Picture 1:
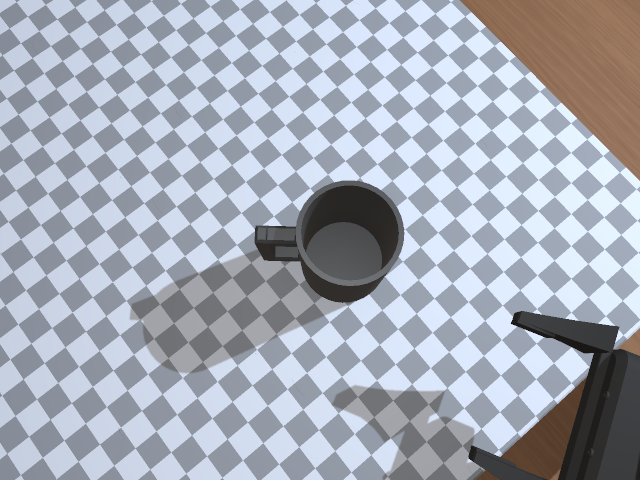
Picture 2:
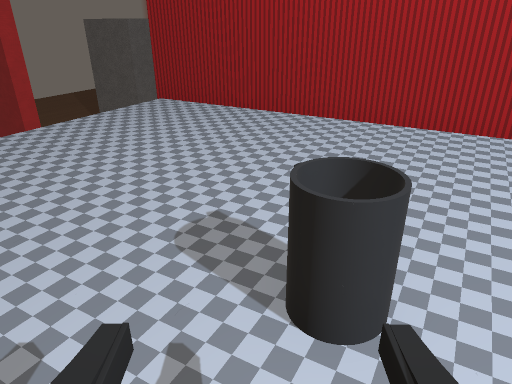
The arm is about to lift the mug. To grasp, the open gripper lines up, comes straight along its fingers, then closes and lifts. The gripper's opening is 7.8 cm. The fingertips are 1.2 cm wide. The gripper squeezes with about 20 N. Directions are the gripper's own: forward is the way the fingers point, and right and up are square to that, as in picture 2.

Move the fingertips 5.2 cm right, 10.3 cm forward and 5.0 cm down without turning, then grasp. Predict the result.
It's held firmly, and lifts cleanly.

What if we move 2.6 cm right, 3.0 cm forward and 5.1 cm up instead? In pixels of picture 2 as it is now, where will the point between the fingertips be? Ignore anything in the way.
(333, 150)

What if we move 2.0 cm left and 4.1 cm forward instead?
(209, 259)

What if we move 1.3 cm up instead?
(255, 303)

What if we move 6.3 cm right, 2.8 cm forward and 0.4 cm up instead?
(423, 271)

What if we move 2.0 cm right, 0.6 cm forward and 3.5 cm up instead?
(324, 230)

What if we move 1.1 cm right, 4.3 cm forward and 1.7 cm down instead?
(281, 289)
